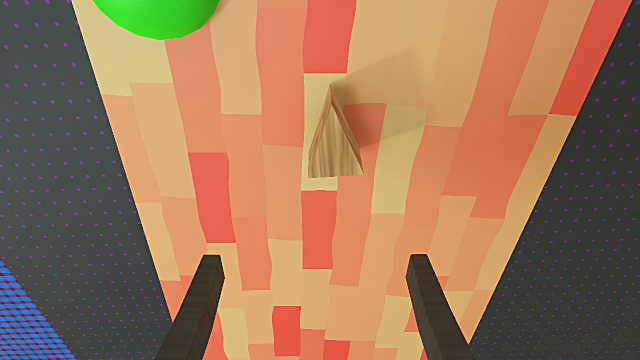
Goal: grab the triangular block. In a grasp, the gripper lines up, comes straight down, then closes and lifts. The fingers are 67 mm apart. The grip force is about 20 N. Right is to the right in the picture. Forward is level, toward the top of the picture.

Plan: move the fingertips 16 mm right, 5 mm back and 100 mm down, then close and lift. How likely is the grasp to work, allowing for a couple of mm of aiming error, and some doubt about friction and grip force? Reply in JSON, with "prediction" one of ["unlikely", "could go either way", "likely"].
{"prediction": "likely"}

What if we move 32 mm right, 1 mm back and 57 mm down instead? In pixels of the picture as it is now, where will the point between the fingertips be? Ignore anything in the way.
[380, 178]

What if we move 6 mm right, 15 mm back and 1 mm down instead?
[331, 291]

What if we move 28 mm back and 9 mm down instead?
[315, 294]
